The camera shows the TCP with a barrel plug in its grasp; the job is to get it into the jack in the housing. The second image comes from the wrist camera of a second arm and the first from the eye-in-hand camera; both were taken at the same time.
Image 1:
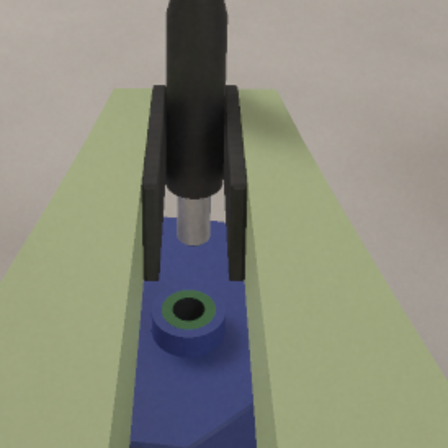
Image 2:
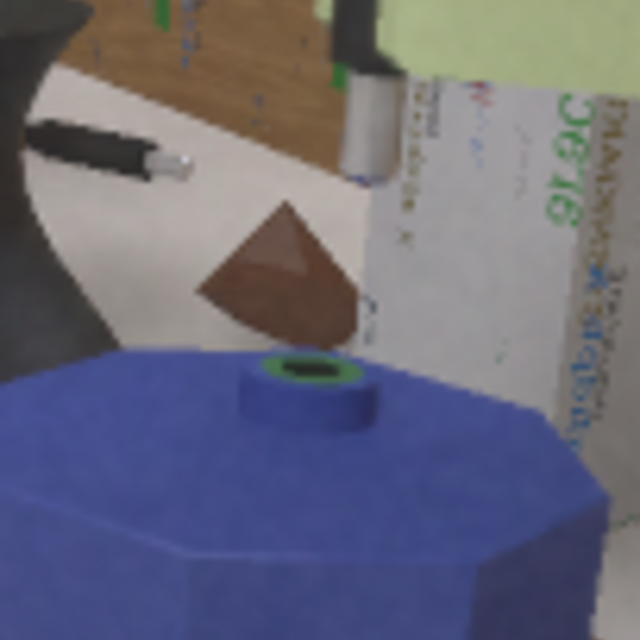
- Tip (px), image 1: [193, 238]
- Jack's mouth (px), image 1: [188, 309]
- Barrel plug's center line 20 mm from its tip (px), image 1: [195, 133]
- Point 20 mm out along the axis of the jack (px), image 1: [189, 214]
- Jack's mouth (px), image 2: [311, 368]
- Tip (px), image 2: [368, 180]
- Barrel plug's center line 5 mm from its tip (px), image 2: [373, 128]
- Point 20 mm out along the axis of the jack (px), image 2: [331, 161]
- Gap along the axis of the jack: 18 mm
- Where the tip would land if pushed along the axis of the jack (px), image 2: [350, 366]
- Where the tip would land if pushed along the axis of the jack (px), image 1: [192, 326]
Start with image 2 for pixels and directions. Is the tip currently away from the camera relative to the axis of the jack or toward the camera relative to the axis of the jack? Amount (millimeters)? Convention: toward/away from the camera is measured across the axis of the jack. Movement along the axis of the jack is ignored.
Away, 2 mm
